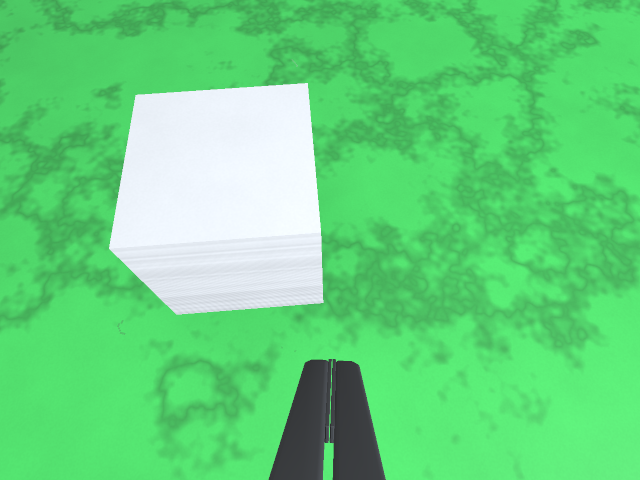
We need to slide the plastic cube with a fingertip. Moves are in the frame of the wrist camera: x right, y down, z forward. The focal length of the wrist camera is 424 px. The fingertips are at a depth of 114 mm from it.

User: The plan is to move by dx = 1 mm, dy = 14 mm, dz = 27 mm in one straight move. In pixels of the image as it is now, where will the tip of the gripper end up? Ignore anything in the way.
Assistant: (331, 385)

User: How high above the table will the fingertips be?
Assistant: 18 mm

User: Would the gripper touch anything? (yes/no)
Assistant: no

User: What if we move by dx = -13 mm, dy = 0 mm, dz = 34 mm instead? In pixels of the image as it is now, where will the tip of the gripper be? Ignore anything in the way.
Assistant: (291, 337)

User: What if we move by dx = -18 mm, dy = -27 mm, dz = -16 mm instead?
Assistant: (256, 272)
